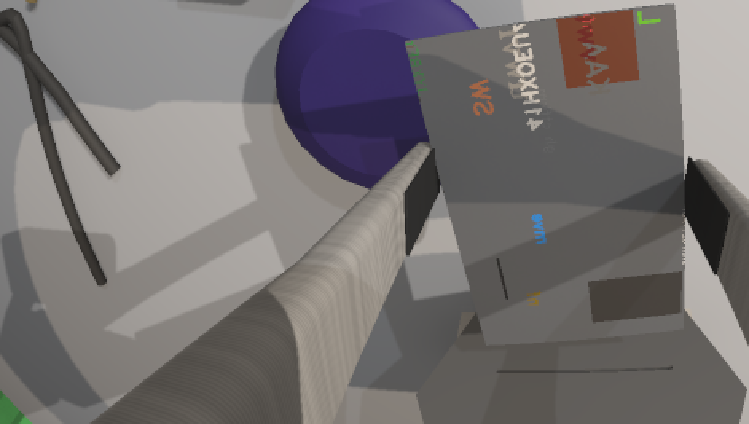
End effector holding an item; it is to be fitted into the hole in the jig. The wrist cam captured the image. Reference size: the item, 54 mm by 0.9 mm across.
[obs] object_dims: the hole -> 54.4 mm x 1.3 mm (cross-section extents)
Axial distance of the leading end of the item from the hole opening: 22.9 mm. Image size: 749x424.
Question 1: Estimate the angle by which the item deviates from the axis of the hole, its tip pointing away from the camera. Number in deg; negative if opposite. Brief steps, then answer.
If it were straight, the item would be seen about 40° from end-on
It's seen about 44° from end-on
Its rear end leans 44 - 40 = 4° away from the camera, so its tip points towards the camera
Answer: -4
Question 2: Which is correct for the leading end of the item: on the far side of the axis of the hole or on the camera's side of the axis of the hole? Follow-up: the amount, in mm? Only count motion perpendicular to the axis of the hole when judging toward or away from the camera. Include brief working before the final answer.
Tip at [584, 338], hole at [585, 371]
Gap along the axis ≈ 22.9 mm
Pushed straight in, it lands at [581, 386]
Its miss has a component of 15.3 px towards the camera
Scale that way ≈ 2.62 px/mm
Offset = 15.3 / 2.62 = 5.8 mm
Answer: Camera's side, 5.8 mm
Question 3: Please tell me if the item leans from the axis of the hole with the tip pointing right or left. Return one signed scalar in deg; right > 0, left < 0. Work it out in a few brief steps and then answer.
Tip at [584, 338]
50 mm back along its center line: [562, 180]
If it were straight, that would be at [588, 187]
The difference has a component of 27.1 px left
At about 4.61 px/mm, that's 27.1 / 4.61 = 5.9 mm
Its rear end leans asin(5.9 / 50) = 7° that way, so its tip points right
Answer: 7
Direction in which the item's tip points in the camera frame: [0.17, 0.88, 0.44]
